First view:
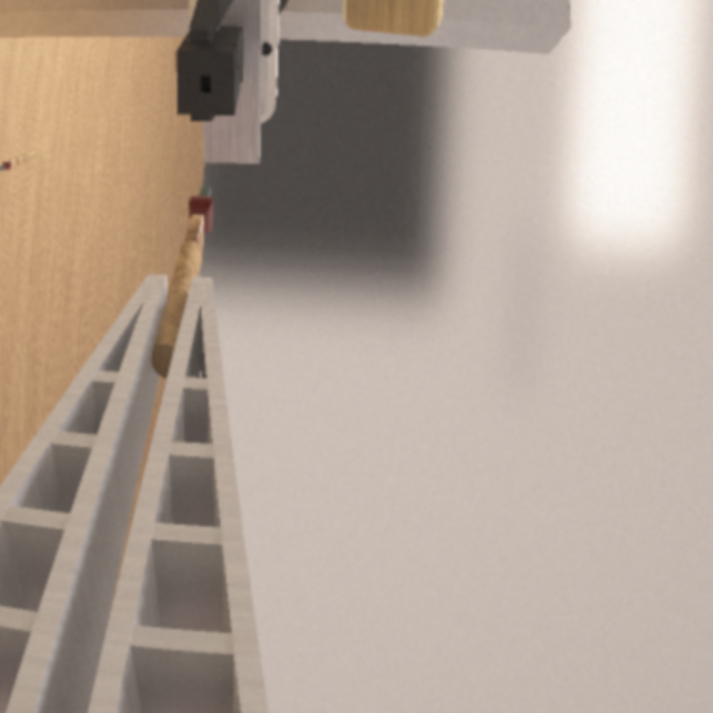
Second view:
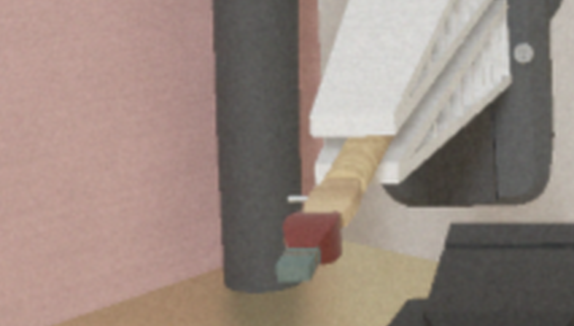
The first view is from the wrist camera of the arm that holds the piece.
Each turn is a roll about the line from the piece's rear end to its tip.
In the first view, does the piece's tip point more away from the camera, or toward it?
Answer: Away
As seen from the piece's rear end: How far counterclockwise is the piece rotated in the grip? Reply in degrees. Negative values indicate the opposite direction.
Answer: 0
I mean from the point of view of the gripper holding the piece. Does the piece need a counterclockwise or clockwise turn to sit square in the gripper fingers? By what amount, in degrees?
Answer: 0°
